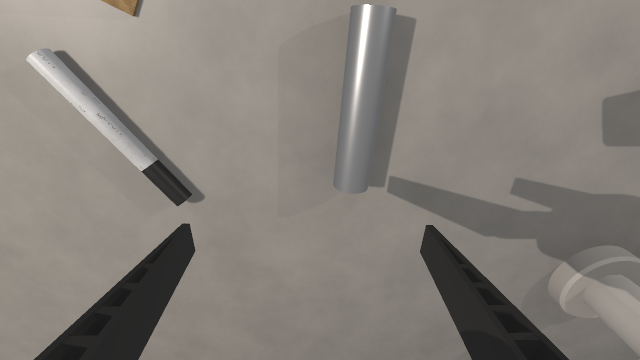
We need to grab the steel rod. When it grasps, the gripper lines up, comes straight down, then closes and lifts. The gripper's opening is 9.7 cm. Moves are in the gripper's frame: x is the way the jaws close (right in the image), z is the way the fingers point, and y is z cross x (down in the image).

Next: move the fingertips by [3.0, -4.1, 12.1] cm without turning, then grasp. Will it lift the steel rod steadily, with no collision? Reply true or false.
true

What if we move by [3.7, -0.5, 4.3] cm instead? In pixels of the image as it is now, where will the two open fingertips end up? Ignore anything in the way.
[288, 182] and [461, 184]

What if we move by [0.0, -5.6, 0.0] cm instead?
[163, 98] and [453, 105]
